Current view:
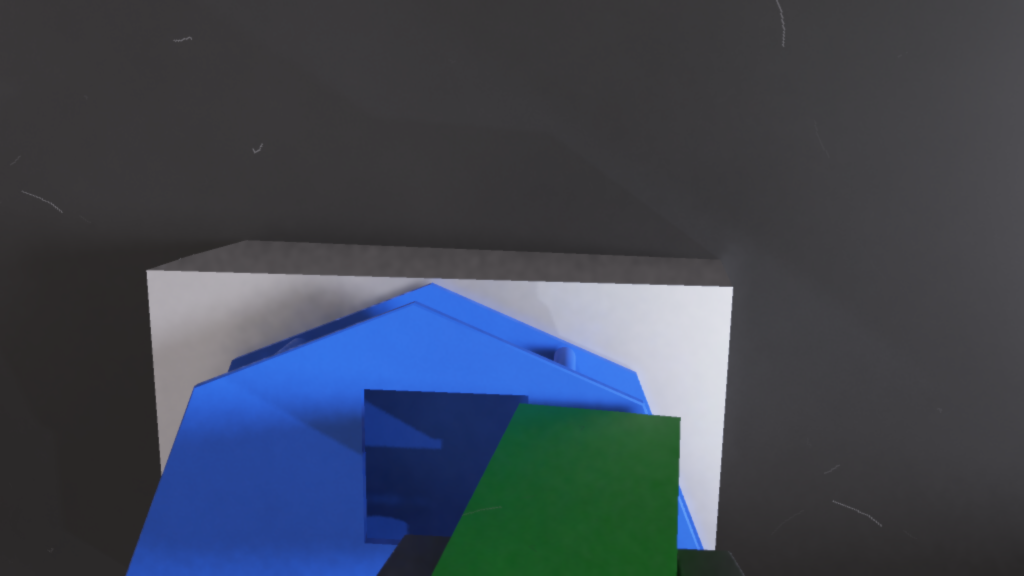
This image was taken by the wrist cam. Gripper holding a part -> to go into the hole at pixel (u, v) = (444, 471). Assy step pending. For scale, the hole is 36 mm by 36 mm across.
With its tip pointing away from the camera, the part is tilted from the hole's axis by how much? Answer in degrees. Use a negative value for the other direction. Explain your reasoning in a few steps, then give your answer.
If it were straight, the part would be seen about 24° from end-on
It's seen about 28° from end-on
Its tail end leans 28 - 24 = 4° away from the camera, so its tip points toward the camera
Answer: -4

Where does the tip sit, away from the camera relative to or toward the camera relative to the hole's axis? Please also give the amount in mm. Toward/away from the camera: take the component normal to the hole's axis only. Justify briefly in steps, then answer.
Tip at [596, 482], hole at [444, 471]
Gap along the axis ≈ 3.2 mm
Pushed straight in, it lands at [595, 475]
Its miss has a component of 21.6 px toward the camera
Scale that way ≈ 4.33 px/mm
Offset = 21.6 / 4.33 = 5.0 mm
Answer: Toward, 5.0 mm

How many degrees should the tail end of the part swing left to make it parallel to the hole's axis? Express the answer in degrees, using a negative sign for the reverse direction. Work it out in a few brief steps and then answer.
Tip at [596, 482]
30 mm back along its center line: [578, 562]
If it were straight, that would be at [600, 554]
The difference has a component of 20.1 px left
At about 5.73 px/mm, that's 20.1 / 5.73 = 3.5 mm
Its tail end leans asin(3.5 / 30) = 7° that way, so its tip points right
Answer: -7

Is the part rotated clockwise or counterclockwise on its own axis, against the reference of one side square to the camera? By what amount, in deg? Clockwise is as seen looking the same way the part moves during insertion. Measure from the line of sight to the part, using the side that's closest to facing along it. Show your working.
Across its tip, its midline runs from [519, 474] to [676, 490]
Square to the camera, that would run from [520, 462] to [674, 502]
So it's rolled about 10° counterclockwise
Answer: Counterclockwise, 10°
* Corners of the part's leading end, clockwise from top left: [519, 402], [680, 416], [671, 561], [518, 542]
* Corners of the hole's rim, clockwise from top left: [360, 388], [528, 395], [525, 551], [364, 543]
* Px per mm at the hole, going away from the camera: 4.3
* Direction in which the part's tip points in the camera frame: [0.20, -0.25, 0.95]
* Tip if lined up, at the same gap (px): [441, 477]
